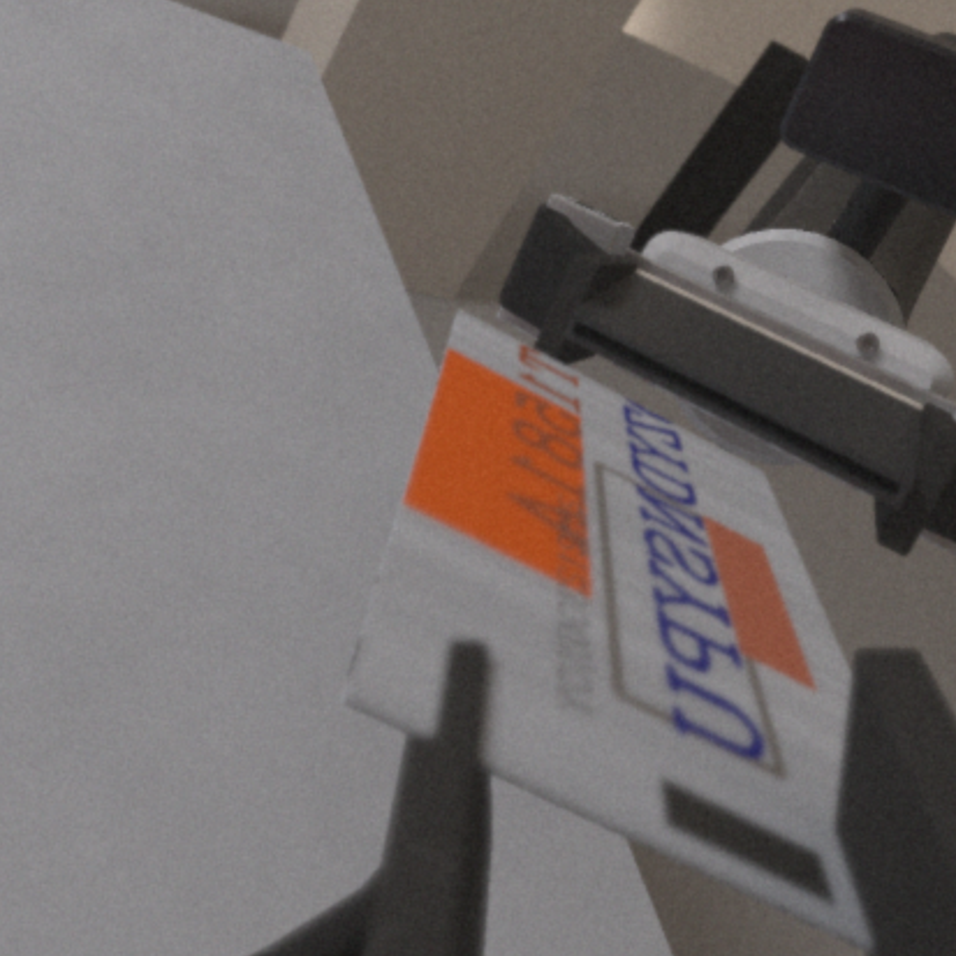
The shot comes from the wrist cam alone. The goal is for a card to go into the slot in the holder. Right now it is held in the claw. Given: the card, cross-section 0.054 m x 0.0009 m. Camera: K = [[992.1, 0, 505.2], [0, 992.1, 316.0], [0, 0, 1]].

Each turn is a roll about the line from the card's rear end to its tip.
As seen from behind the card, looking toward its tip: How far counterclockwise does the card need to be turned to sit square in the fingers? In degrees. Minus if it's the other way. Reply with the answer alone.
29
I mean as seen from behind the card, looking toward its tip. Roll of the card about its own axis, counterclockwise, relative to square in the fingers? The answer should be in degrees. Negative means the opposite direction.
-29
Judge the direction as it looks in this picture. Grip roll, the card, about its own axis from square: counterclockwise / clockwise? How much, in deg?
Clockwise, 29°
